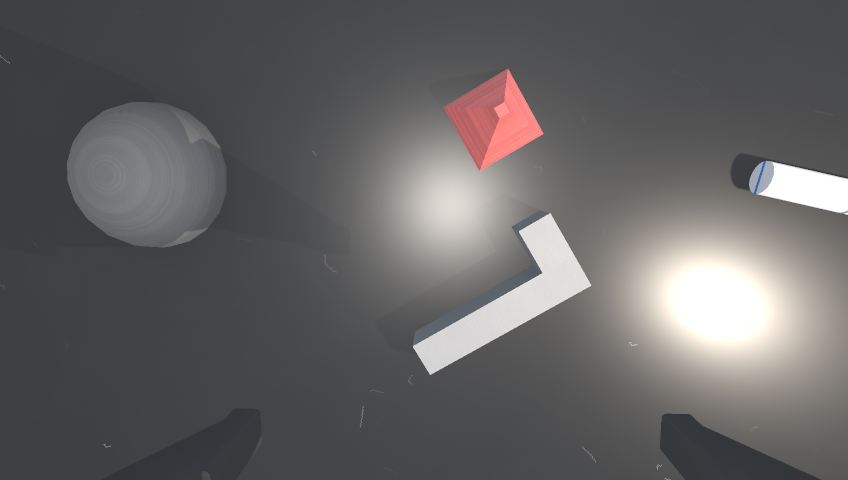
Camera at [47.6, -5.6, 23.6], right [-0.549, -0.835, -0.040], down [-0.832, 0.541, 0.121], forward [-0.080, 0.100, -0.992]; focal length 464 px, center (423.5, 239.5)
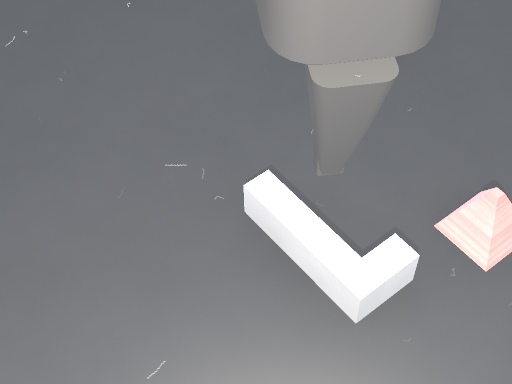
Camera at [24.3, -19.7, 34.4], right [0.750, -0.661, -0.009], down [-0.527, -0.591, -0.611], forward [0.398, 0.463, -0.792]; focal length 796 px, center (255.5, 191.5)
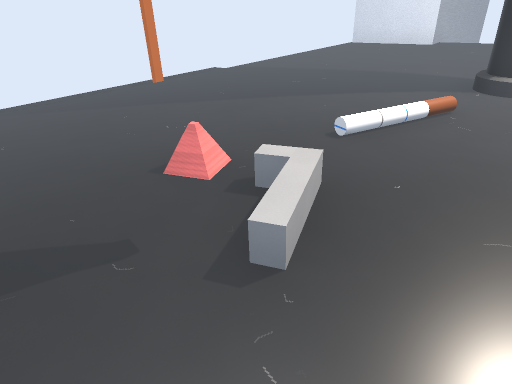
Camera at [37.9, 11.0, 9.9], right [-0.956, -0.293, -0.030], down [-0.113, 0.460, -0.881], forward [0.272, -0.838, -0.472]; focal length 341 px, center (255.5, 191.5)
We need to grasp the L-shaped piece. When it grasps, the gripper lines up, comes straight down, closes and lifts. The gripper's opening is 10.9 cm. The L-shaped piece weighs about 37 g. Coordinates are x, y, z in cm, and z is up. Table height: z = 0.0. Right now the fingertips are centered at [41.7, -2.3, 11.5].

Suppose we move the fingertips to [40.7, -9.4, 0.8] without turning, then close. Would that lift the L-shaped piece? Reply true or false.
true

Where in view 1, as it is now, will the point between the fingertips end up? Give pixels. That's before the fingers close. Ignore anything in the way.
[583, 258]
